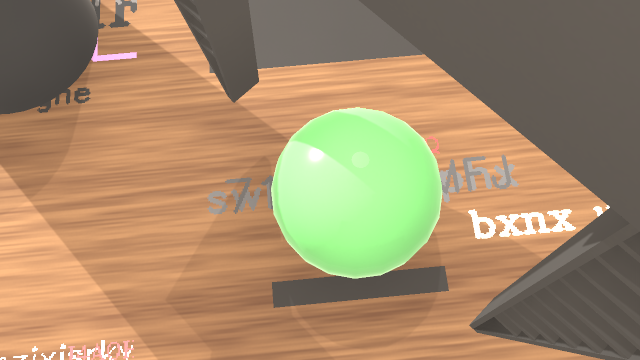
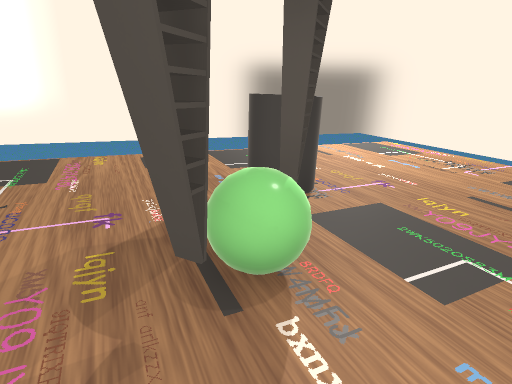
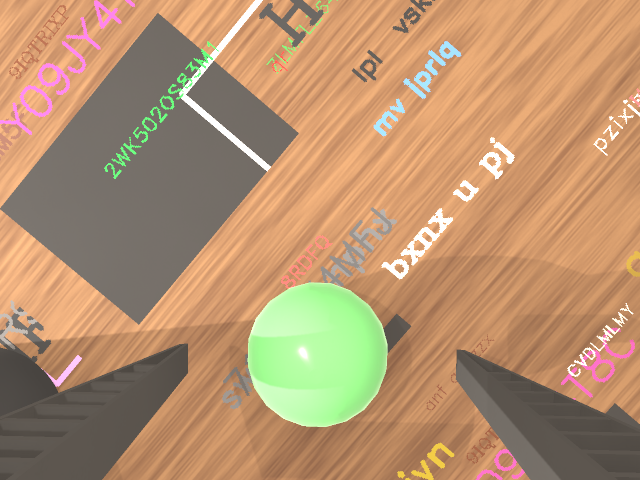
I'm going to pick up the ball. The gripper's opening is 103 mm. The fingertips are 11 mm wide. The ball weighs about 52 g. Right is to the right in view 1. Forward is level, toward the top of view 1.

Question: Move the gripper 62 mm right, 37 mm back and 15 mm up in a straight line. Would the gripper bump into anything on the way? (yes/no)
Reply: yes
